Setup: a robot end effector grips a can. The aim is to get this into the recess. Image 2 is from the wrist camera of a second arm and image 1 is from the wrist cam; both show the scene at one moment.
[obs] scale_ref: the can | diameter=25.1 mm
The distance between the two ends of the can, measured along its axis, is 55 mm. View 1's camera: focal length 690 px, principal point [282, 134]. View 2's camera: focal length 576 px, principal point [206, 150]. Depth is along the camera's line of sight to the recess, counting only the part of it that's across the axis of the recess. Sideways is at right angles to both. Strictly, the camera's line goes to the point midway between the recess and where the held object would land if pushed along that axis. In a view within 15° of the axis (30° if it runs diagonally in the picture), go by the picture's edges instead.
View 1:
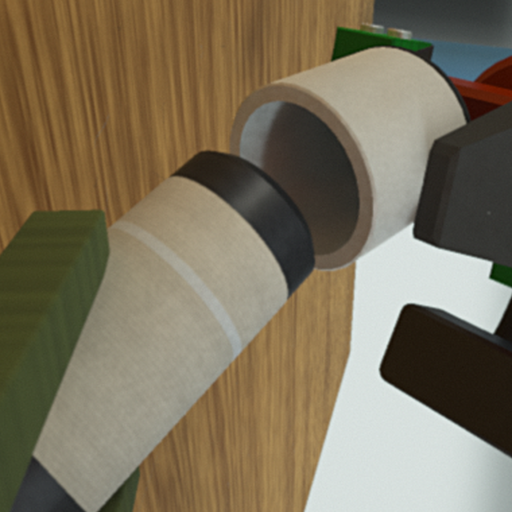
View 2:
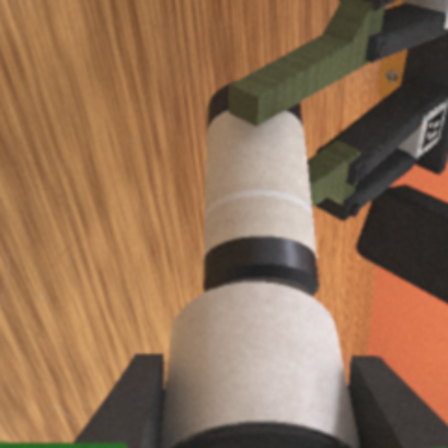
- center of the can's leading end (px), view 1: [258, 207]
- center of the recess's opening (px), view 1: [295, 179]
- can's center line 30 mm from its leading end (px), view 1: [108, 353]
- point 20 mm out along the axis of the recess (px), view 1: [202, 225]
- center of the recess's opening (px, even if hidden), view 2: [252, 338]
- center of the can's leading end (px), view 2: [261, 297]
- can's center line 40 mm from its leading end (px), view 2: [255, 148]
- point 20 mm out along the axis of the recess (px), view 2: [248, 266]
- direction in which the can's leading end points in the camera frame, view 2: [-0.02, 0.80, -0.60]
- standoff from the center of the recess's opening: 10.7 mm
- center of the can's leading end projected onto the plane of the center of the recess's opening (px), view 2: [264, 338]
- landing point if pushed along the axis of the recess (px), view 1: [305, 184]
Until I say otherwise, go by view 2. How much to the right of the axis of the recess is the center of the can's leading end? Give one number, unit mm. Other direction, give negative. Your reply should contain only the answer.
2.3
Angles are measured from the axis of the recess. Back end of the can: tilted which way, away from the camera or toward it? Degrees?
Toward the camera, 20°
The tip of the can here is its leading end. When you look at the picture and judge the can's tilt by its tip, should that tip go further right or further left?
The tip should go further right.
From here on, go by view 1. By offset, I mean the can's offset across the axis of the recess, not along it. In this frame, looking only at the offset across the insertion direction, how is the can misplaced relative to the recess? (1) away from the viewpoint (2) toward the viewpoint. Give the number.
2
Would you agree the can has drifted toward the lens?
Yes
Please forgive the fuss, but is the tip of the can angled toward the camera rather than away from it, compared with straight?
Yes
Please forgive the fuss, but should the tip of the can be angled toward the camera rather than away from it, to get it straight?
No
